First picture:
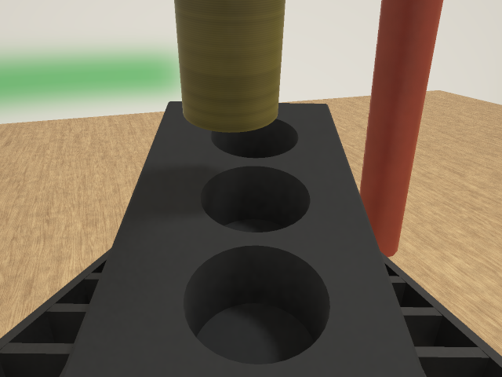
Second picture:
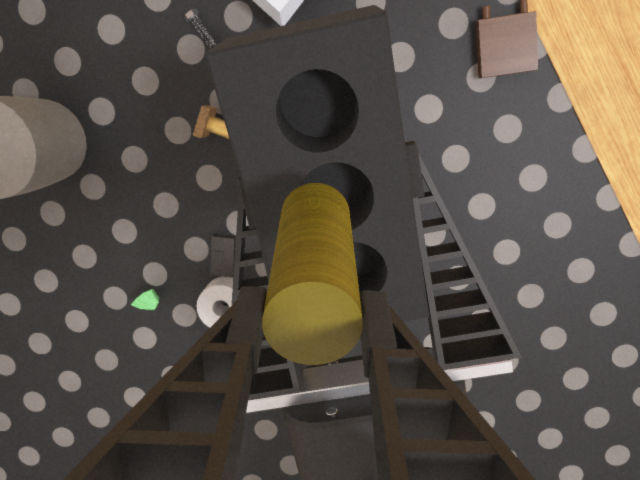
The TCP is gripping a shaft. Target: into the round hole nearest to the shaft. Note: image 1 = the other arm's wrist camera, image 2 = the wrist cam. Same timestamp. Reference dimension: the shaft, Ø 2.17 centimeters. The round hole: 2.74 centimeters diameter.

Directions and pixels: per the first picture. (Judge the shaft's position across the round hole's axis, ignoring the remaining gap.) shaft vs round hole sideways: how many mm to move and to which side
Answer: 6.0 mm, right
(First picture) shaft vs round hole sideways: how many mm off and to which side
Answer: 6.0 mm, left
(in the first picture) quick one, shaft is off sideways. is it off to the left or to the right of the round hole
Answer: to the left
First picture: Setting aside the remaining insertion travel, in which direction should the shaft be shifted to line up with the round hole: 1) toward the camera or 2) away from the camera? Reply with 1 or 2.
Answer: 1
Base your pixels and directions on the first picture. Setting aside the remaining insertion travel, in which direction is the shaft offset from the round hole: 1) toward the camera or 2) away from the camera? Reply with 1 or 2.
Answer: 2
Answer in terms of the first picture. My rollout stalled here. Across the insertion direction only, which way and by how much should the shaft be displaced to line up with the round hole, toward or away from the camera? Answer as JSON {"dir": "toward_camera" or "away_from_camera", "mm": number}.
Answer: {"dir": "toward_camera", "mm": 4.6}
